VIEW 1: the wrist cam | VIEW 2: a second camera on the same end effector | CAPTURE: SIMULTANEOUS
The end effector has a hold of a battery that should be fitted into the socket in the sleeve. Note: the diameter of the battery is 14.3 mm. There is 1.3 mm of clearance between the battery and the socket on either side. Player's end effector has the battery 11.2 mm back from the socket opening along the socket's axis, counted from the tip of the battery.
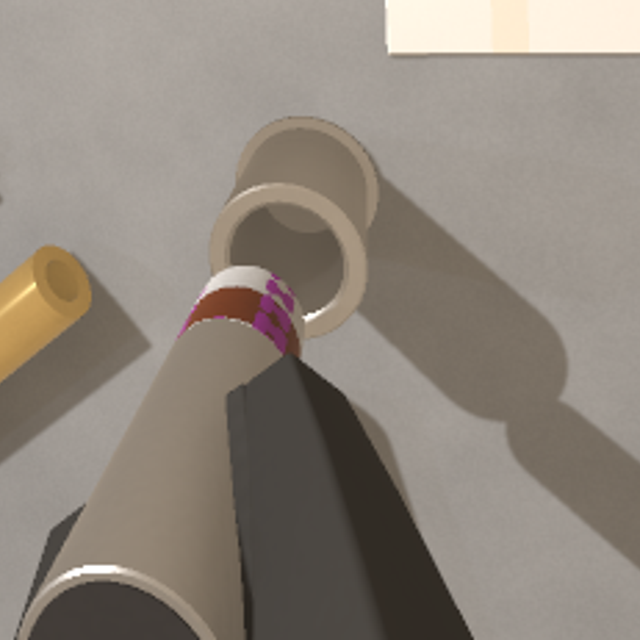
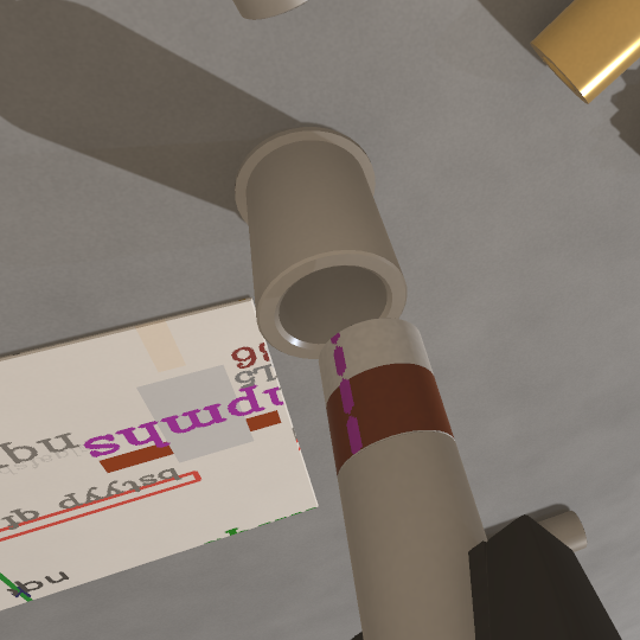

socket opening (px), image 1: (285, 262)
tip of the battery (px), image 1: (250, 319)
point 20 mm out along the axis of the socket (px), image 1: (265, 339)
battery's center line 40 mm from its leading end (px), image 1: (167, 563)
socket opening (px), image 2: (335, 309)
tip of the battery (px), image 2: (370, 349)
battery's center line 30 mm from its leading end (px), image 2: (432, 601)
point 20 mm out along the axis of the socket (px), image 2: (361, 424)
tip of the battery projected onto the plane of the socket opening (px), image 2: (354, 291)
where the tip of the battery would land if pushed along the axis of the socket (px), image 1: (263, 279)
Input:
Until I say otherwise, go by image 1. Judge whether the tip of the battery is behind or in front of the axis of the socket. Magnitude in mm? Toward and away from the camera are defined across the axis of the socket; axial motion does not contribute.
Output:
behind, 4 mm
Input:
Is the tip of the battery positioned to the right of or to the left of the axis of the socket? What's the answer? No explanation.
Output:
left
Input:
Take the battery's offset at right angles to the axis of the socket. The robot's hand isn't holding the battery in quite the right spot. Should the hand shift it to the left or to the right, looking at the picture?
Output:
It should shift it to the right.
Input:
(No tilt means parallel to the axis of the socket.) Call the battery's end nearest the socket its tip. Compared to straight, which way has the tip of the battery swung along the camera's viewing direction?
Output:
Away from the camera
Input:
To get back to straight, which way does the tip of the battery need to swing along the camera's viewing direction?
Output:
Toward the camera
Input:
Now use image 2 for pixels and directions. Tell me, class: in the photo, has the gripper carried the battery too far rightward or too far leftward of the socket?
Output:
It has carried it too far rightward.
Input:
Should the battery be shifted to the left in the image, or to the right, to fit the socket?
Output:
It should be shifted to the left.
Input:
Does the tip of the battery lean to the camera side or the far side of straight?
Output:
It leans to the camera side, by 5°.
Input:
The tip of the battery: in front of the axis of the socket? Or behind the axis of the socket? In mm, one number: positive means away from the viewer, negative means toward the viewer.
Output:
-3
